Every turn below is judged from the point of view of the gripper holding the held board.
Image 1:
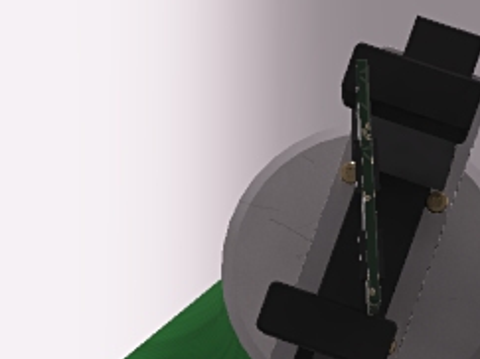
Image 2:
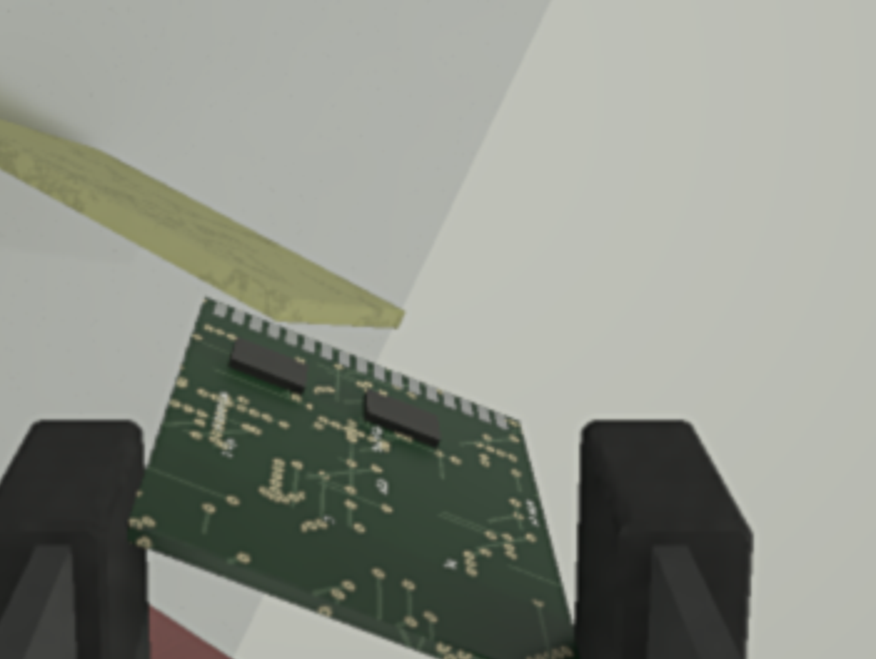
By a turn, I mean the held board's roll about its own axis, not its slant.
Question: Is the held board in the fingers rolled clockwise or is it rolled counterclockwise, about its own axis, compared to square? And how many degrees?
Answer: clockwise, 23°
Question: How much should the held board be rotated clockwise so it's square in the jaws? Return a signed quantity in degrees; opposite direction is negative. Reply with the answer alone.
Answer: -23
